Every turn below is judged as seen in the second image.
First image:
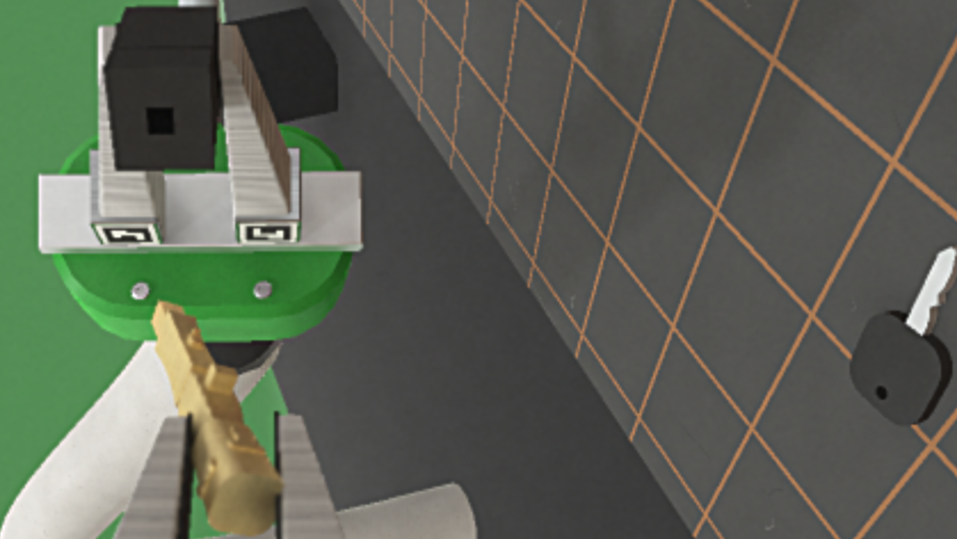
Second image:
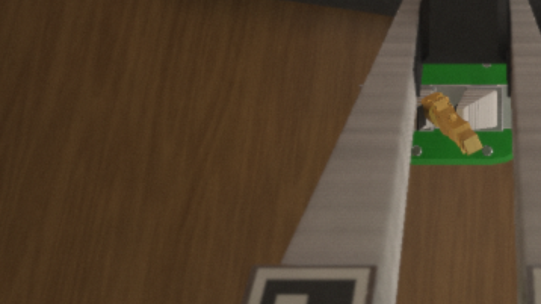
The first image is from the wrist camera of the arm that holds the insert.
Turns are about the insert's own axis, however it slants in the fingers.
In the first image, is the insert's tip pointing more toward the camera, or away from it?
away
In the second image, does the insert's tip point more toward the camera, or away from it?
toward
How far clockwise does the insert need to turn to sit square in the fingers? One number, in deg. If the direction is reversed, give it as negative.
23
